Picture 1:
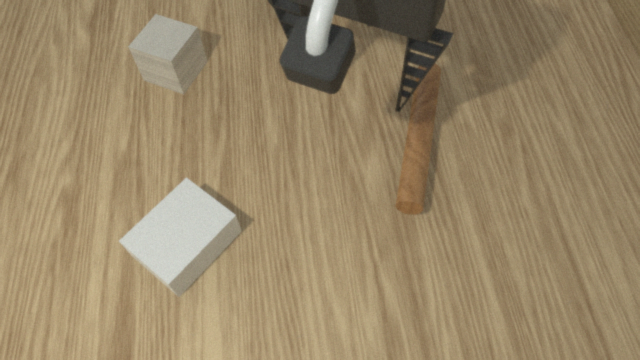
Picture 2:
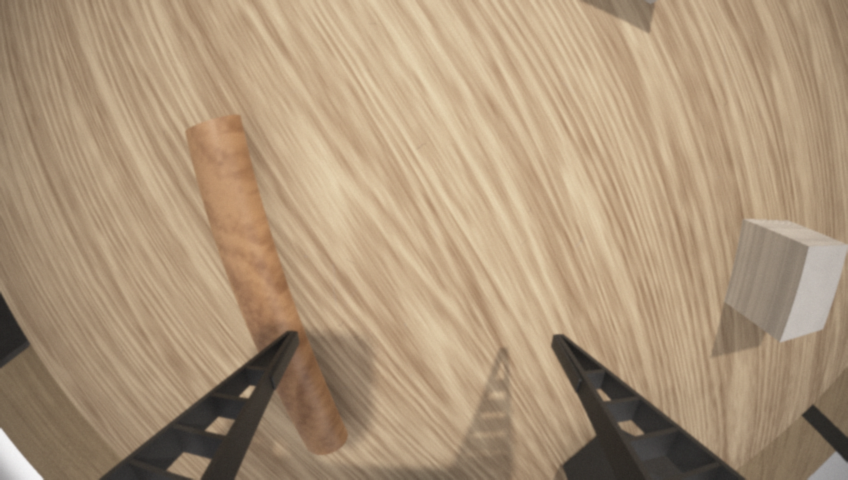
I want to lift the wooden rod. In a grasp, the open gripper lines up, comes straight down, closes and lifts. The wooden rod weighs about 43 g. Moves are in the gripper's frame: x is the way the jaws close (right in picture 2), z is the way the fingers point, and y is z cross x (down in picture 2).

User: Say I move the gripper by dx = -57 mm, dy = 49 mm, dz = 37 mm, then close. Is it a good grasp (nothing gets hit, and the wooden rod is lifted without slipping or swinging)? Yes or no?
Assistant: Yes
